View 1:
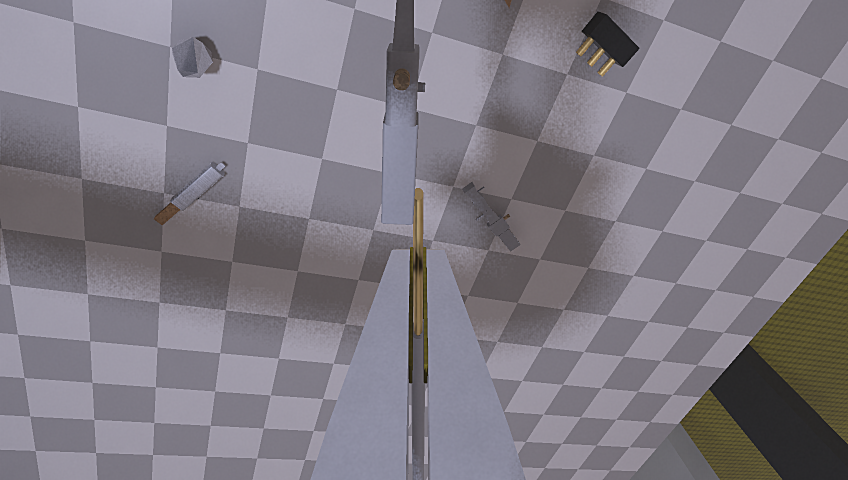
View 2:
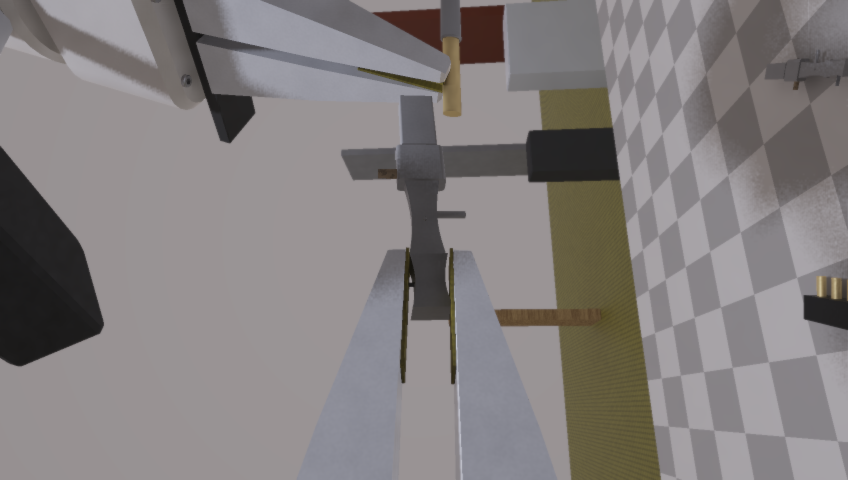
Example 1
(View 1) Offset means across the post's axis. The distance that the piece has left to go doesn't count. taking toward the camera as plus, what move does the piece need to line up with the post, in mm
-13 mm

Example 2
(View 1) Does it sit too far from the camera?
No.

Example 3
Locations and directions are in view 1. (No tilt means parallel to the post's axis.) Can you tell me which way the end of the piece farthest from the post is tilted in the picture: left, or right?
Right

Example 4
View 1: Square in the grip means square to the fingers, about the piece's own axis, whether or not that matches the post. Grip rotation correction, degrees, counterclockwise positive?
+5°

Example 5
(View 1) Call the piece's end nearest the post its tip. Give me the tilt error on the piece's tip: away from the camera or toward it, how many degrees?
Toward the camera, 5°

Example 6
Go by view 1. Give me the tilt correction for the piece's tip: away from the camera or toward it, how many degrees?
Away from the camera, 5°

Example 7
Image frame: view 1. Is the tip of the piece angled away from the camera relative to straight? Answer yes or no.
no

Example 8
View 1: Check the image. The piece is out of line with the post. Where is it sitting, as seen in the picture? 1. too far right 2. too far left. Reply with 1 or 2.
2

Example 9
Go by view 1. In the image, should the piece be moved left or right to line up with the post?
Right

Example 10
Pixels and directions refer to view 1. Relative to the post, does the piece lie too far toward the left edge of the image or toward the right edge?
It lies too far toward the left edge.
